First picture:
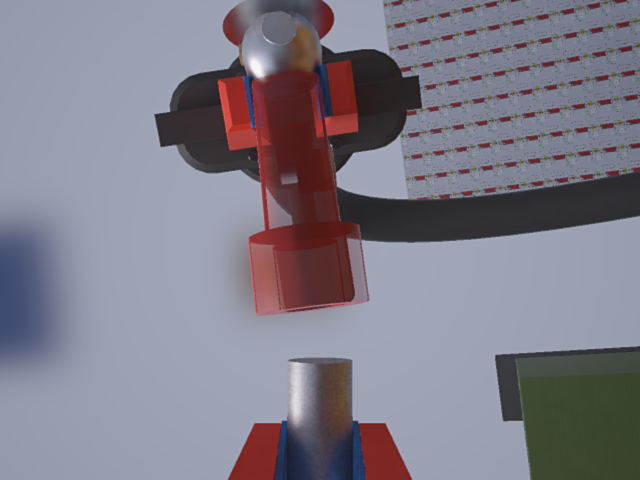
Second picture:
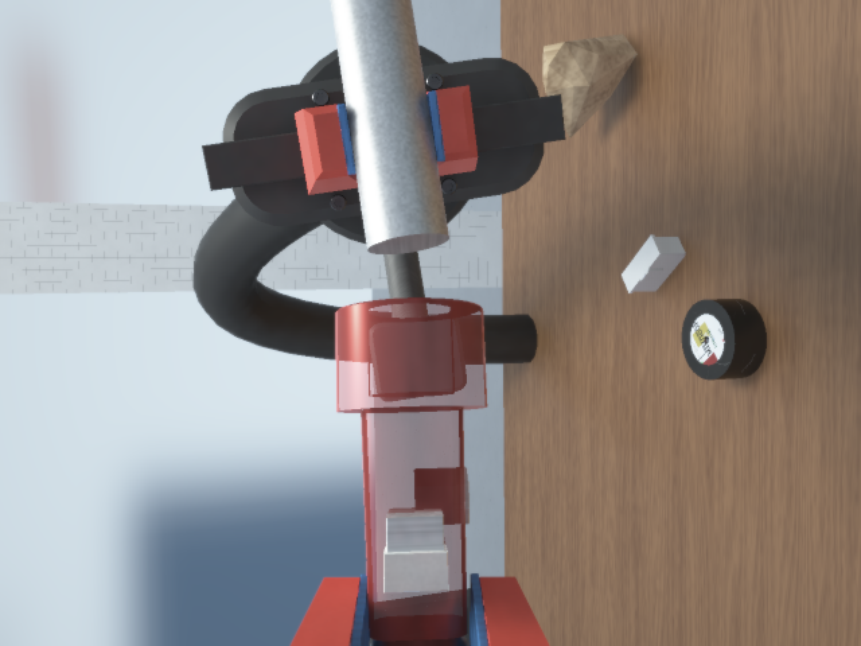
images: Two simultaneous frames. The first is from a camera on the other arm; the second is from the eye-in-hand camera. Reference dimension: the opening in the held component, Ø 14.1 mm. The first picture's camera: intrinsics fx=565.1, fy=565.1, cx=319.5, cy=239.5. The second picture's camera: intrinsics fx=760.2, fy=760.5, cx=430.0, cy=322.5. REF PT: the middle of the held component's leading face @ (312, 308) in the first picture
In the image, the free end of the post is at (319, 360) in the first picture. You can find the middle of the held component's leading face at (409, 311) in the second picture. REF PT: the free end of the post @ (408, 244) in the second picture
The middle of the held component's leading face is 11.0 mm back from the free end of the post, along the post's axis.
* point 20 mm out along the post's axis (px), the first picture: (319, 266)
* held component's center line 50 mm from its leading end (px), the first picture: (286, 89)
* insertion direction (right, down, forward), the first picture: [0.00, 0.99, -0.12]
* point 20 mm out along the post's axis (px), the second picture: (426, 362)
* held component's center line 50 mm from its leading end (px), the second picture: (418, 625)
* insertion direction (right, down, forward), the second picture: [-0.15, -0.98, 0.10]
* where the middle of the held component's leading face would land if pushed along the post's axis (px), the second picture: (399, 246)
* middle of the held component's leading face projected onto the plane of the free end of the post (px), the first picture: (312, 360)
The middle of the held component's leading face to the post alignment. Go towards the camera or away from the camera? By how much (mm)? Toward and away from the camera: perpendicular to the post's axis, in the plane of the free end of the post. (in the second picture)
towards, 0.9 mm
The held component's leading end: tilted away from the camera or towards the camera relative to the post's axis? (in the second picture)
away
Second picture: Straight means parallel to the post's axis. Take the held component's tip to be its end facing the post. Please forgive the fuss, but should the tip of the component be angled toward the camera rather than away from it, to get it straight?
Yes
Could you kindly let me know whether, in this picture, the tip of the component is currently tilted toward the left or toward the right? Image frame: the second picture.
The tip is tilted toward the right.
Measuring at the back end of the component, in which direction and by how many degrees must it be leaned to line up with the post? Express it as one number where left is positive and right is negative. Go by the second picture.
-7.0°
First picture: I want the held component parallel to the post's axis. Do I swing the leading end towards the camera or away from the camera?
away
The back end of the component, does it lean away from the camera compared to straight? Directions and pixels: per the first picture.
Yes
